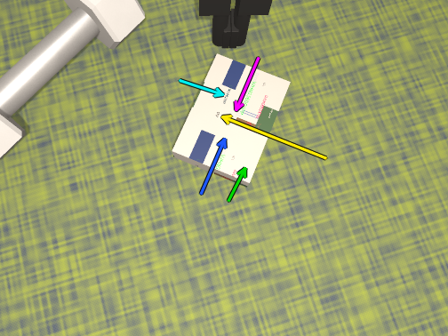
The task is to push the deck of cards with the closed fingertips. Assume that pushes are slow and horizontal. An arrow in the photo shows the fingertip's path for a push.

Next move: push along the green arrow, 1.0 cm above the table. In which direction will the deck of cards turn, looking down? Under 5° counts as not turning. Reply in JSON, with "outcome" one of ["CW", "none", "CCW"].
{"outcome": "CCW"}
